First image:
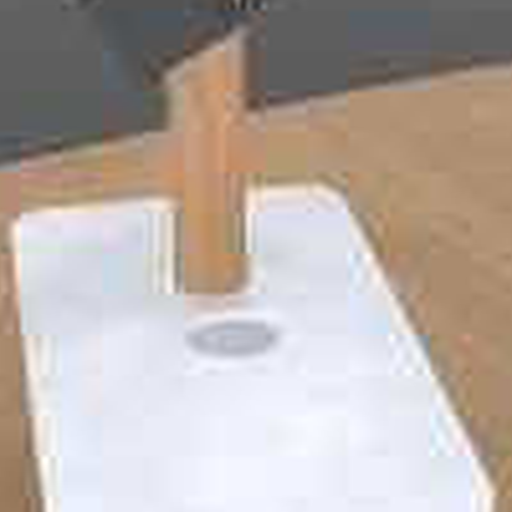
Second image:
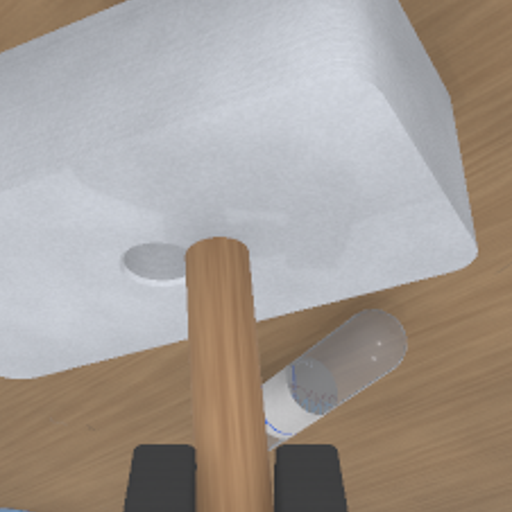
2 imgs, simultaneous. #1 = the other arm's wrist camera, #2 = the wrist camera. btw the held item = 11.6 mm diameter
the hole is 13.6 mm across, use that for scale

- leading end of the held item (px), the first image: (211, 283)
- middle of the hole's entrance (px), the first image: (233, 334)
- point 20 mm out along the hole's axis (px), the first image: (229, 218)
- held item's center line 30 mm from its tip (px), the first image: (206, 106)
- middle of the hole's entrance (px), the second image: (159, 265)
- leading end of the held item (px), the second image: (217, 255)
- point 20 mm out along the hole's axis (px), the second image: (152, 362)
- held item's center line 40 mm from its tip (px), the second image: (232, 472)
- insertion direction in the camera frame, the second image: [0.01, -0.77, 0.64]
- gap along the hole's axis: 2.6 mm
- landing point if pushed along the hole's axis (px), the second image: (217, 243)
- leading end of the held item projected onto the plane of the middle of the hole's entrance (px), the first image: (212, 297)

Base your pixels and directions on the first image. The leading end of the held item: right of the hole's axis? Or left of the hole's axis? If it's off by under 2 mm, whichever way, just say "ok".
left

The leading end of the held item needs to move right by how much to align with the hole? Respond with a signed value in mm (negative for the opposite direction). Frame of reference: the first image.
+3.1

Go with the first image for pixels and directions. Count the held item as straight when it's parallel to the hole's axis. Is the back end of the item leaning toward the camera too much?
No

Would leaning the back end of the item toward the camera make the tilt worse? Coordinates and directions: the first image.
No

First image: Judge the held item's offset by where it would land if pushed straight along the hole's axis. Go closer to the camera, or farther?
Closer.

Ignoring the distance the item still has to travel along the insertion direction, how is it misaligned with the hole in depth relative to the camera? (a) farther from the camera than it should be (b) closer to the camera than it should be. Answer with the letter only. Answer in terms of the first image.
a

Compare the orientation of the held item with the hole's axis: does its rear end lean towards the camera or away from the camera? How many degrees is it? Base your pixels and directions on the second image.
towards, 1.2°
